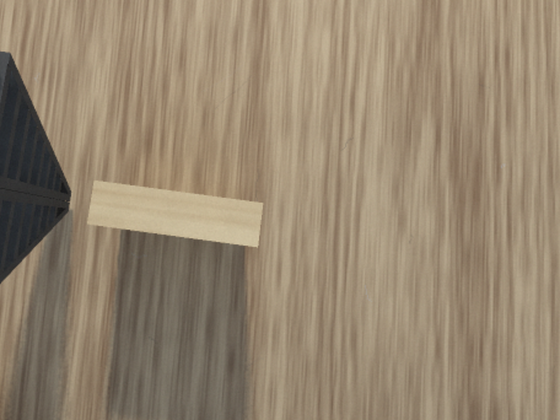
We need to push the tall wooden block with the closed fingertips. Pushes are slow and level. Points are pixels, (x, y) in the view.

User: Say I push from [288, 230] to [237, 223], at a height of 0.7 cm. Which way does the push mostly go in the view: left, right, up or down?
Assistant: left

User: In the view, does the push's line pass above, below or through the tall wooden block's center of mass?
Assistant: Through it

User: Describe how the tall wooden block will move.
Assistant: It slides along with almost no turn.
